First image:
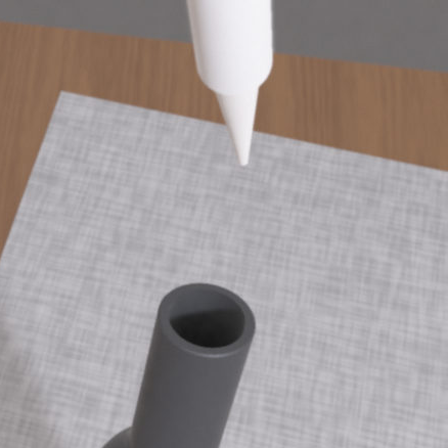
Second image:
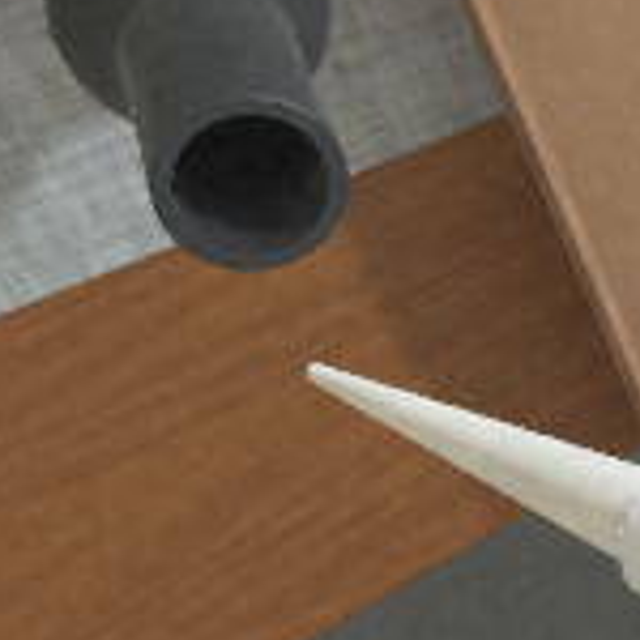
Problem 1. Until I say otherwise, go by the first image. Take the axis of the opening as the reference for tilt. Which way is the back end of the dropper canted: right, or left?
It's canted left.

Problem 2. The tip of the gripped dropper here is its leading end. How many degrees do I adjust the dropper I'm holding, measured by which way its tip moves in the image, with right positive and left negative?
-7°

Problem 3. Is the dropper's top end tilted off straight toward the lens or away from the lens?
Toward the lens, 29 degrees.

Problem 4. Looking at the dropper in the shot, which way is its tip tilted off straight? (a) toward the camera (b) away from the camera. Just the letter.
b

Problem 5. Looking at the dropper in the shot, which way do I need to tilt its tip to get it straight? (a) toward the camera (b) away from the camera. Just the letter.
a

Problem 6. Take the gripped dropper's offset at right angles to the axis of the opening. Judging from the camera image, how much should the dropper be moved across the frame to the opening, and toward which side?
1.0 mm toward the right
